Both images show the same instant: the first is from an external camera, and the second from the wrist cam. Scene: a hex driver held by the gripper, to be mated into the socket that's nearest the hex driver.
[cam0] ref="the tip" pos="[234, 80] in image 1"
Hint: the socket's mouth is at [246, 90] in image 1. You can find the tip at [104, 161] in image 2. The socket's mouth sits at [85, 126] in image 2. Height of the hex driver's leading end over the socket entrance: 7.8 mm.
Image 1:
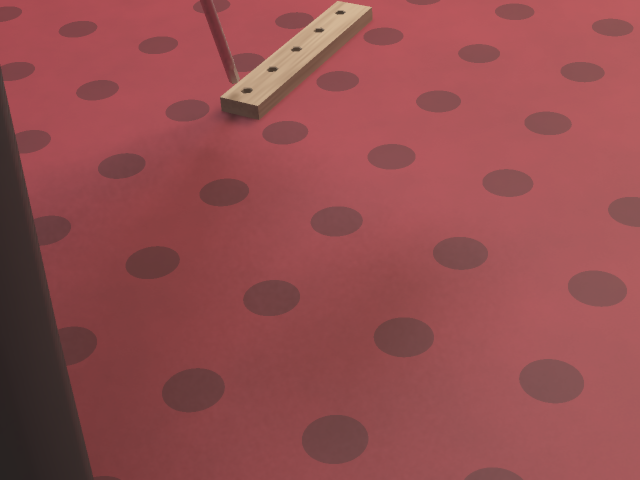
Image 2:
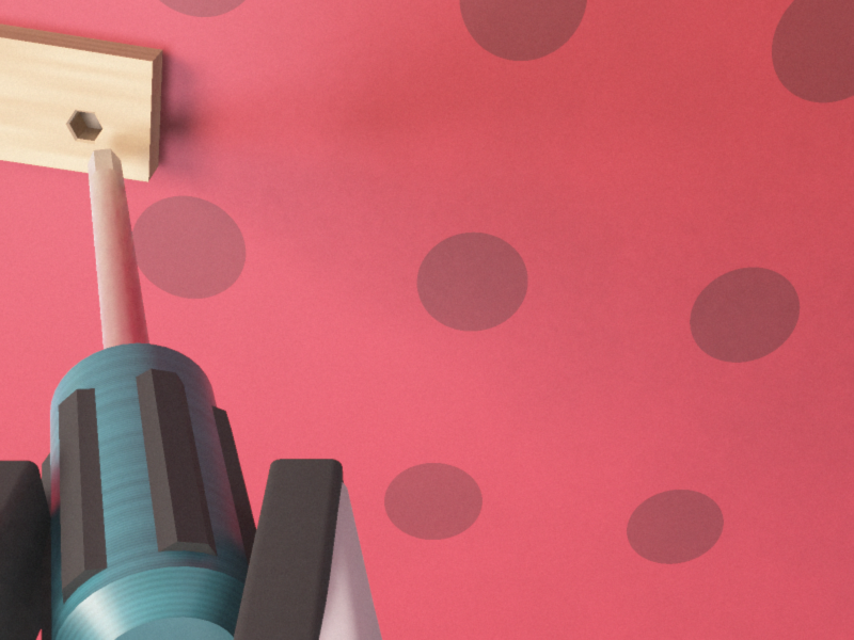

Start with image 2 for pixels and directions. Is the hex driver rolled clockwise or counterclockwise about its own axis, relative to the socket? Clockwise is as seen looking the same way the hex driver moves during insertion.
counterclockwise
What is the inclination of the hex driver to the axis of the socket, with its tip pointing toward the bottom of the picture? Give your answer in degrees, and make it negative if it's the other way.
-3
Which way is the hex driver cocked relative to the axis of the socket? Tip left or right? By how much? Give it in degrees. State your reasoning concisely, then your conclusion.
Tip at [104, 161]
50 mm back along its center line: [120, 297]
If it were straight, that would be at [5, 288]
The difference has a component of 106.5 px right
At about 7.16 px/mm, that's 106.5 / 7.16 = 14.9 mm
Its tail end leans asin(14.9 / 50) = 17° that way, so its tip points left
Answer: 17 degrees left
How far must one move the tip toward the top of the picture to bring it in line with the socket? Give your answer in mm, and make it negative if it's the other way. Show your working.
Tip at [104, 161], socket at [85, 126]
Gap along the axis ≈ 7.8 mm
Pushed straight in, it lands at [115, 146]
Its miss has a component of 20.3 px toward the bottom of the picture
Scale that way ≈ 5.21 px/mm
Offset = 20.3 / 5.21 = 3.9 mm
Answer: +3.9
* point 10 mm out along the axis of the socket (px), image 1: [244, 73]
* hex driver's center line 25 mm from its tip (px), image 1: [221, 45]
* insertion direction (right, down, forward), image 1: [0.05, 0.81, 0.59]
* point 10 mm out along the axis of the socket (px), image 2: [69, 145]
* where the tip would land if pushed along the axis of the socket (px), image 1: [236, 93]
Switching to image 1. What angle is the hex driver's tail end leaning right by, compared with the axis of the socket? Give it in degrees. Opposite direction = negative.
-10
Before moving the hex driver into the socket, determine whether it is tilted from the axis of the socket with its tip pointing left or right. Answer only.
right
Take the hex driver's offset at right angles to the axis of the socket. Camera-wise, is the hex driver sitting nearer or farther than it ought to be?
nearer
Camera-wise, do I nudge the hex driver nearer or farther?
farther
